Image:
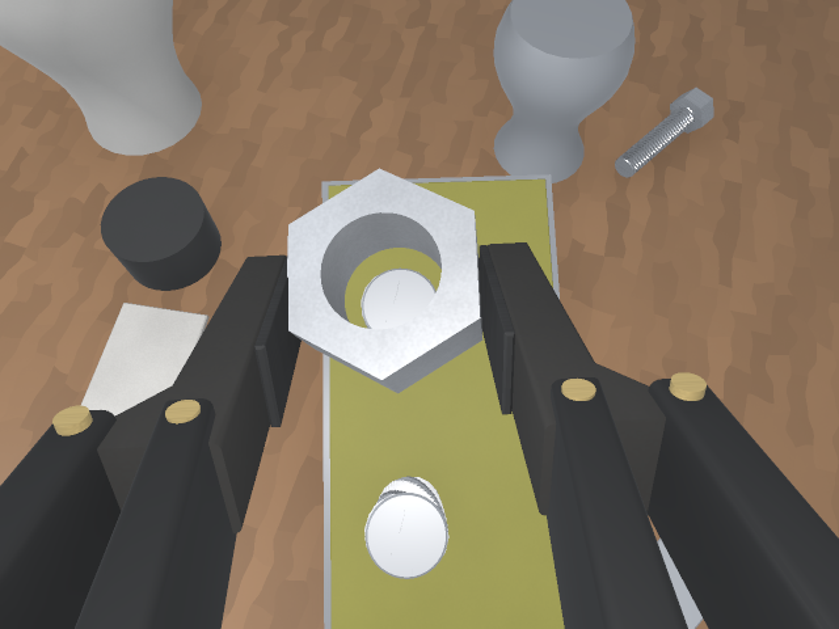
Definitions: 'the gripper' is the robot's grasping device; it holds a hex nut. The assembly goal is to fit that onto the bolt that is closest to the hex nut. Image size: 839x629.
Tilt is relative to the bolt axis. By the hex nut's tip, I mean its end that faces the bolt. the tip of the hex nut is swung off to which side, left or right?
right
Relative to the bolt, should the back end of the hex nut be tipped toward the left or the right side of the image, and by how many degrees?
Toward the right side, 7 degrees
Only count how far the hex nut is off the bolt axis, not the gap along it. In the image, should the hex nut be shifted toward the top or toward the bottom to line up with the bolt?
Toward the top
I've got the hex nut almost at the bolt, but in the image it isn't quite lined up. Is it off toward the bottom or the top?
bottom
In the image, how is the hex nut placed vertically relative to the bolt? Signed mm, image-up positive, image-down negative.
-6 mm
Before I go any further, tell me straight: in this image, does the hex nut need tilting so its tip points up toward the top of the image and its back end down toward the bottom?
Yes
